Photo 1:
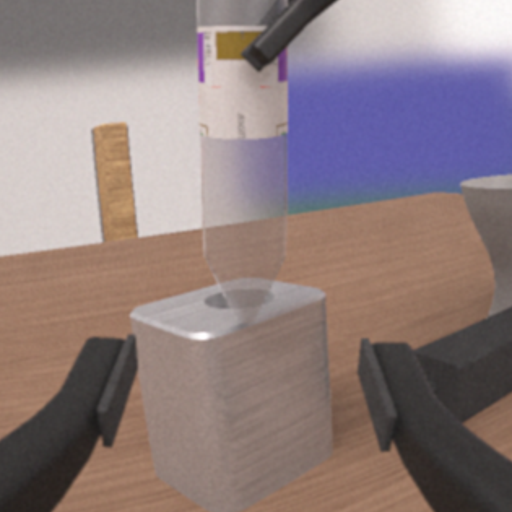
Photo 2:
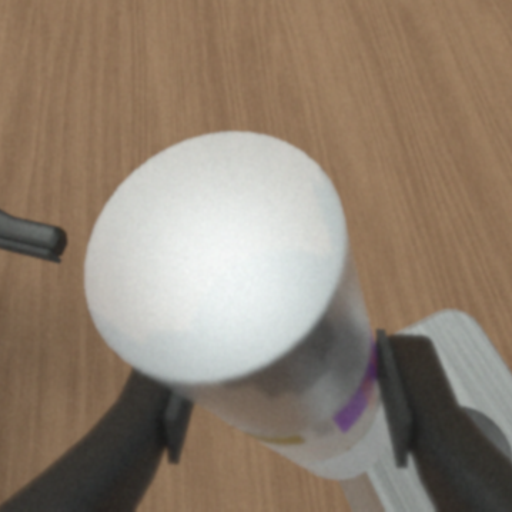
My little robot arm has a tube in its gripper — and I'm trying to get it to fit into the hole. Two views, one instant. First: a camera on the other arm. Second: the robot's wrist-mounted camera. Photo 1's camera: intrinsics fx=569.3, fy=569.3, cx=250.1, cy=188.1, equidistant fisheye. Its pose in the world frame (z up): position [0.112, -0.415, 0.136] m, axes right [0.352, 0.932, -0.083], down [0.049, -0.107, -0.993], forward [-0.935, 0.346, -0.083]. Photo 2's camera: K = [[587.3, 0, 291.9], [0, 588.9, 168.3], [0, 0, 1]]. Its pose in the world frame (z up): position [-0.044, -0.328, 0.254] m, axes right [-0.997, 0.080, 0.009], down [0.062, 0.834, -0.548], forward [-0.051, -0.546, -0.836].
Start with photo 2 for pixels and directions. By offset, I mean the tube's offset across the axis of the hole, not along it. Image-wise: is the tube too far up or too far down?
Too far up

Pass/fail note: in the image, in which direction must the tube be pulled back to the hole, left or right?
Right

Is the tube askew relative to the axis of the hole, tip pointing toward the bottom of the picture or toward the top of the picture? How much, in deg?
up, 1°

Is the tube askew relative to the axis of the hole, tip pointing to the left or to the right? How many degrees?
right, 11°

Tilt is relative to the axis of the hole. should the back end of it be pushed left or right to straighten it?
right
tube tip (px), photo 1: (246, 318)
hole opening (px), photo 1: (239, 298)
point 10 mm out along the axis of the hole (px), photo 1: (237, 274)
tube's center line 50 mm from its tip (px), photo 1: (243, 175)
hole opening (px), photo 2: (464, 459)
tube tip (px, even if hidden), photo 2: (346, 433)
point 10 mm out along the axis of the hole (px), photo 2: (473, 453)
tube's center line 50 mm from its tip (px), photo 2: (321, 397)
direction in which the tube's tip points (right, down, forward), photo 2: [0.18, 0.52, 0.83]
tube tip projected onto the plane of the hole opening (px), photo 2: (345, 434)
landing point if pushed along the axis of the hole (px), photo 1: (246, 324)

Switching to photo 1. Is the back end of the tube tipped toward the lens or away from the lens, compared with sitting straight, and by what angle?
Toward the lens, 10°

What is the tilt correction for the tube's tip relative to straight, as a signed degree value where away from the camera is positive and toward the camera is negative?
-10°
